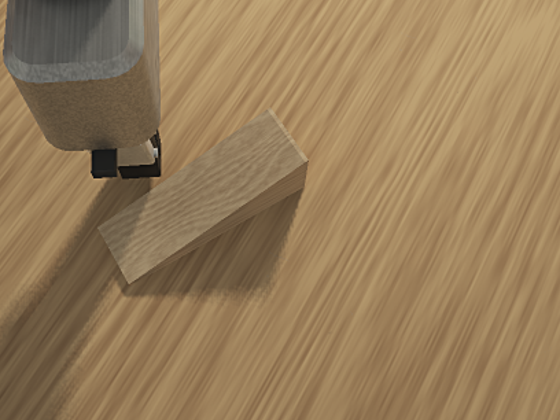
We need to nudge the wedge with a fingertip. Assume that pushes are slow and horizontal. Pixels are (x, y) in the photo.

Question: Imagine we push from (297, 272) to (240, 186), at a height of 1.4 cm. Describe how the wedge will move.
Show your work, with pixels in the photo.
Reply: In the photo, it goes mostly up.
The center of mass is at (225, 186).
The push's line passes right of the center of mass.
Pushing up, right of the center of mass, turns it counterclockwise.
Answer: It slides, and turns counterclockwise by about 10° (seen from above).
